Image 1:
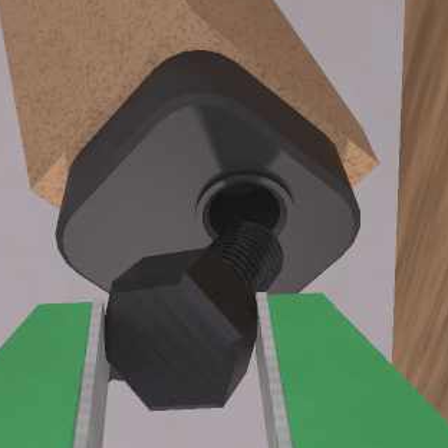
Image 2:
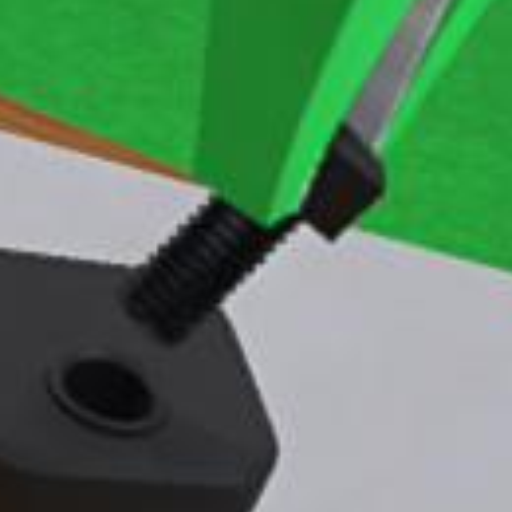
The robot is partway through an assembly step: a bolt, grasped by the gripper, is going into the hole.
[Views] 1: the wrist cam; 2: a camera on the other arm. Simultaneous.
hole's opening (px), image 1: (244, 216)
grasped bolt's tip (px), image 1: (250, 253)
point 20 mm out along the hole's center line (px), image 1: (254, 284)
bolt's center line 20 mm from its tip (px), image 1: (209, 298)
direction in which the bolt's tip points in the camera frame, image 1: [0.40, -0.23, 0.89]
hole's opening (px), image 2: (111, 384)
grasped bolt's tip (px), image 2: (145, 317)
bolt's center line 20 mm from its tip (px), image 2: (249, 216)
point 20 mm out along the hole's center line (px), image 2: (155, 272)
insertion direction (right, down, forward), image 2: [-0.34, 0.76, 0.55]
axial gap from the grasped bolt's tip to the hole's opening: 13 mm
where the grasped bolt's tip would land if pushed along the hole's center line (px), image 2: (117, 388)
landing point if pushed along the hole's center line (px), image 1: (244, 211)
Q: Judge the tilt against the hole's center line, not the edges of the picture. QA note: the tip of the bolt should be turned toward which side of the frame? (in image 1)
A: Left
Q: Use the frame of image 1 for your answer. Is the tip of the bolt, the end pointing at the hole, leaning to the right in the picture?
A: Yes
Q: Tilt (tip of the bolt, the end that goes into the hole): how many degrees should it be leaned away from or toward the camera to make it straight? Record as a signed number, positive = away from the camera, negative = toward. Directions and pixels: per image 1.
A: -19°
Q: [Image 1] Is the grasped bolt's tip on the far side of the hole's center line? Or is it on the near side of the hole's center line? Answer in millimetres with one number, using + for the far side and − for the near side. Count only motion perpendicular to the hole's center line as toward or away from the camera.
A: -1
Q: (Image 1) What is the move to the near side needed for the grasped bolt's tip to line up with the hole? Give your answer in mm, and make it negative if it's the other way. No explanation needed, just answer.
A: -1
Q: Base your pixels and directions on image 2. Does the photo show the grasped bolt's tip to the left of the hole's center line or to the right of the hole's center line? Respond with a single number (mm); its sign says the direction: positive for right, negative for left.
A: +1
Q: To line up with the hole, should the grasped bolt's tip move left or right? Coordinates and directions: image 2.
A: left
